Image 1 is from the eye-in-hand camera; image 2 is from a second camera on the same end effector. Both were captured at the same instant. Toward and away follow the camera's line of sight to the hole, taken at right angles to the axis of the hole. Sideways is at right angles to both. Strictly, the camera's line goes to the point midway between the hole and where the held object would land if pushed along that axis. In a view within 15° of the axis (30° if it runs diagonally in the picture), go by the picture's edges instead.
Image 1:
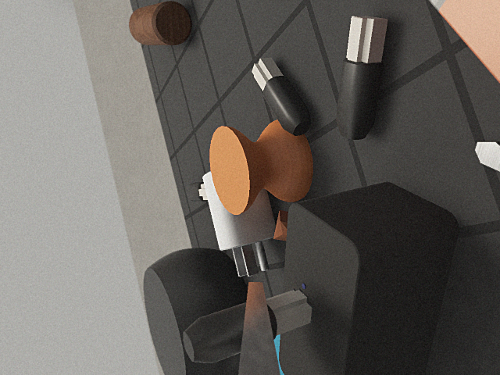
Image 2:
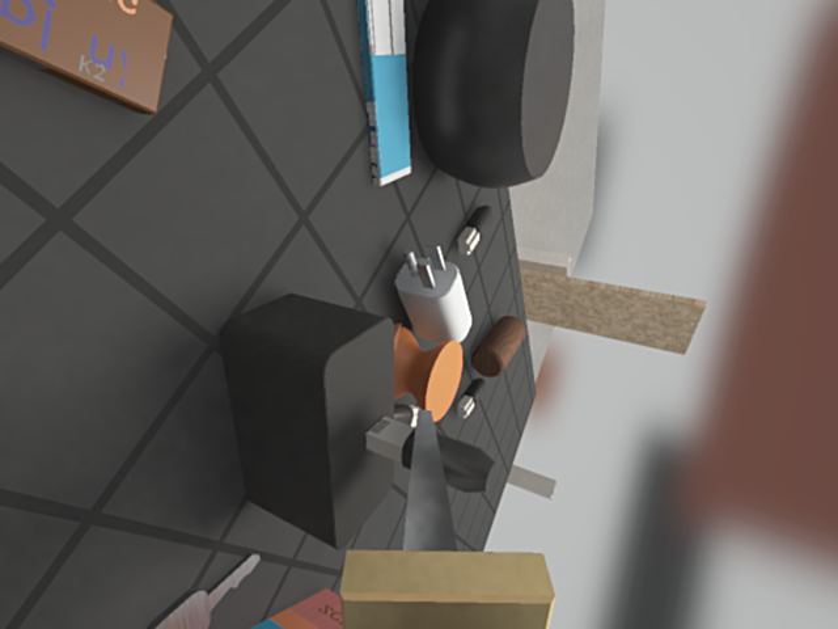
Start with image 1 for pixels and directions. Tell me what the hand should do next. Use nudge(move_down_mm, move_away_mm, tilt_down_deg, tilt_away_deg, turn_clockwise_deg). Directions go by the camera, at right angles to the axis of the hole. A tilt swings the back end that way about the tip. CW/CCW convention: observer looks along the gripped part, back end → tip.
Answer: nudge(0.0, 0.0, 0, 0, 0)

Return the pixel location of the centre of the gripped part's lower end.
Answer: (302, 305)

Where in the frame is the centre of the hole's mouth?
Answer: (302, 305)

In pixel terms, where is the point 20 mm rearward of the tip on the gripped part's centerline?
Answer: (254, 322)

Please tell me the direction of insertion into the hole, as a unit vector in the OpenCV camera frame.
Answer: [0.88, -0.18, 0.45]

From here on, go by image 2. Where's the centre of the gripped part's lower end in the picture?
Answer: (375, 431)

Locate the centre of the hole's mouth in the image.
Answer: (374, 431)

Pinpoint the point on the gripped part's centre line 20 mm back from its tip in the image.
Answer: (423, 450)

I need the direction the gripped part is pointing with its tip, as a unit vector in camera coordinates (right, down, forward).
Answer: [-0.88, -0.21, 0.43]

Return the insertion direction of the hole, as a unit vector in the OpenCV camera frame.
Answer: [-0.88, -0.21, 0.43]

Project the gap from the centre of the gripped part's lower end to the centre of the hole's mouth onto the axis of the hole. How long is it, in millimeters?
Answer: 0.1 mm

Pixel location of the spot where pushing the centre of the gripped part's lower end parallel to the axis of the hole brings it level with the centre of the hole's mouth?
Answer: (374, 431)

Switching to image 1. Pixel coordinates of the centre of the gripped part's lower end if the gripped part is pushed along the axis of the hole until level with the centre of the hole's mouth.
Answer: (302, 305)
